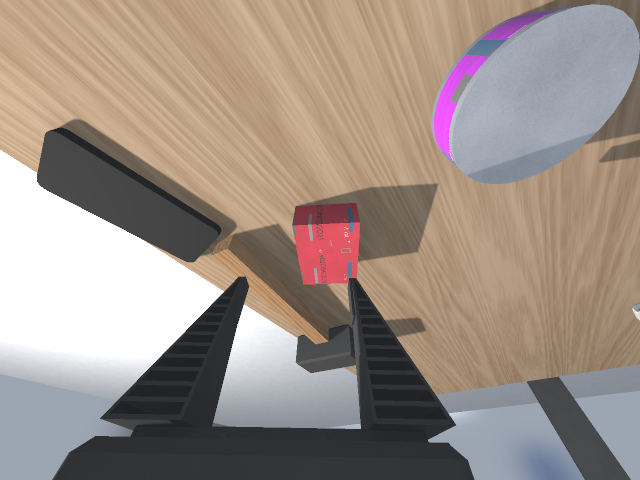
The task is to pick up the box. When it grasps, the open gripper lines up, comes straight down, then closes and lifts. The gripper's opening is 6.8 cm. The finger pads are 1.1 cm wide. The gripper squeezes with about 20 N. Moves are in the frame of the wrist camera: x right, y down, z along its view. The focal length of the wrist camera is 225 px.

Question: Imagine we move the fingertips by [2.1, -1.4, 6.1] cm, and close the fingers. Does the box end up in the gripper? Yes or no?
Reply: Yes

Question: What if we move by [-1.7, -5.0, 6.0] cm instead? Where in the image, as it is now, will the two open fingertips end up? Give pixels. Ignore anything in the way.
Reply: [250, 217] and [322, 218]

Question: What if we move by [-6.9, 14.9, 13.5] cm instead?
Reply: [227, 379] and [281, 379]

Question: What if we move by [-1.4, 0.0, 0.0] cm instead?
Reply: [227, 282] and [327, 283]

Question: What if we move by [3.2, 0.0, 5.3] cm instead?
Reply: [301, 270] and [376, 271]
